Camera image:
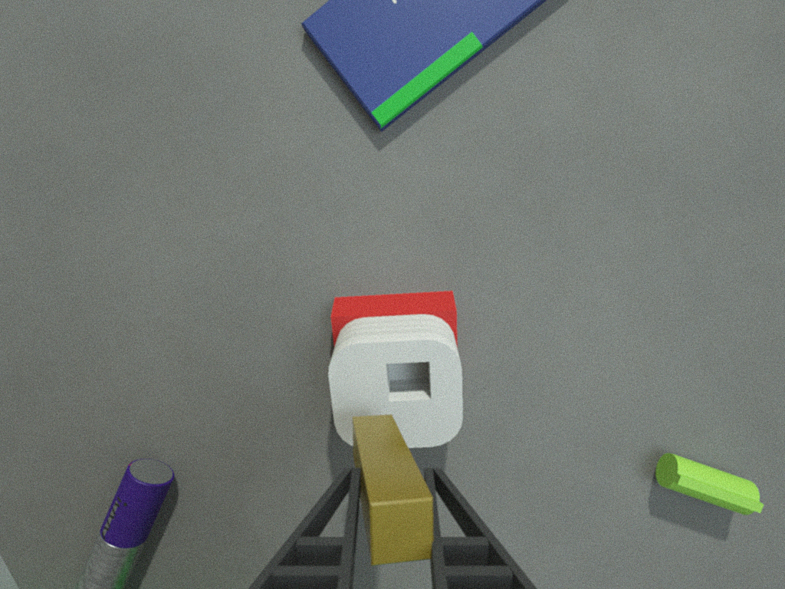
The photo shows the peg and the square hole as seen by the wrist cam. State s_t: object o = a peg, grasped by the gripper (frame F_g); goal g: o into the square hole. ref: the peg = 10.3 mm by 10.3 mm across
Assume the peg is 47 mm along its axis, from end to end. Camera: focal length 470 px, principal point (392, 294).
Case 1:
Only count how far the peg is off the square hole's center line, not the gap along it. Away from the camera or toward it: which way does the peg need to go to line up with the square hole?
toward
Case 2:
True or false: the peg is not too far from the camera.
False
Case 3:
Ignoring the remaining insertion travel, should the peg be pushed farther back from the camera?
No.
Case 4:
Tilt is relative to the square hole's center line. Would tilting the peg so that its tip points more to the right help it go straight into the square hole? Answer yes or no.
yes
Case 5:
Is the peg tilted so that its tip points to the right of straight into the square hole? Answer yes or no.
no
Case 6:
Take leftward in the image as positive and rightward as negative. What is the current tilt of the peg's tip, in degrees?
9°
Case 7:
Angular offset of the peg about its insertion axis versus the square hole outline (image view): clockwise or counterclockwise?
clockwise
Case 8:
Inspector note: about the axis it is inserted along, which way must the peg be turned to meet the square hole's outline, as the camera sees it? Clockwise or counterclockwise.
counterclockwise
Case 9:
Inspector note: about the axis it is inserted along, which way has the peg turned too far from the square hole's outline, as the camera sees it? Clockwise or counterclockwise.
clockwise
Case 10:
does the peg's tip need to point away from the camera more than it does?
no
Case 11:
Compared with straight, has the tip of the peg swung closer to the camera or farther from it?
farther
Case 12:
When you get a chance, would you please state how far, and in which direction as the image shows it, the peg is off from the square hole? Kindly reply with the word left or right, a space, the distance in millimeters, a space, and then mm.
left 9.3 mm
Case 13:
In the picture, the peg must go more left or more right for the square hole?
More right
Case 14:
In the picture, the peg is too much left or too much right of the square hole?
Too much left
